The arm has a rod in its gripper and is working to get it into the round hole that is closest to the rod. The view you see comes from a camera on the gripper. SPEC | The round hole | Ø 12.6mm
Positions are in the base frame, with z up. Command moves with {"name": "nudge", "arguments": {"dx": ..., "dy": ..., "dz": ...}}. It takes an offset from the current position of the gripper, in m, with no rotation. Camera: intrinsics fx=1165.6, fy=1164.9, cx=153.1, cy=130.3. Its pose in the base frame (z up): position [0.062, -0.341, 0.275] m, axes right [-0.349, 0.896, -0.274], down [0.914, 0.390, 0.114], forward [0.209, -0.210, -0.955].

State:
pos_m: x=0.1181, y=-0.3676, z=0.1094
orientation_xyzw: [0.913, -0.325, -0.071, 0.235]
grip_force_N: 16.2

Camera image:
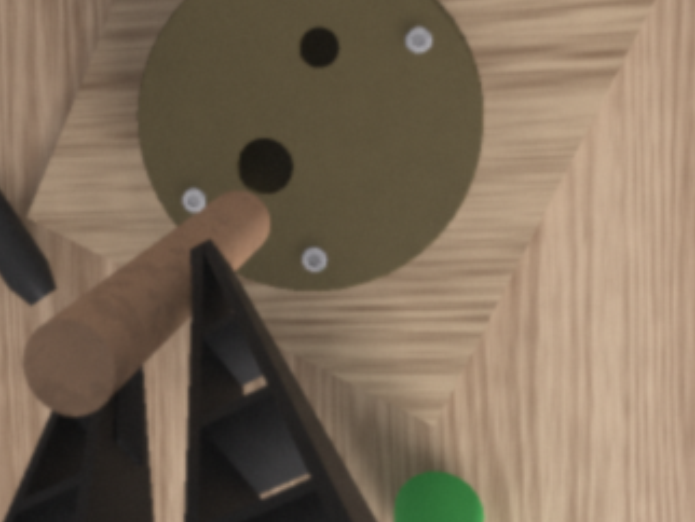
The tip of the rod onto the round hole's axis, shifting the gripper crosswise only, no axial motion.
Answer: {"name": "nudge", "arguments": {"dx": -0.0030, "dy": -0.0042, "dz": 0.0000}}

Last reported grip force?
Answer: 16.2 N
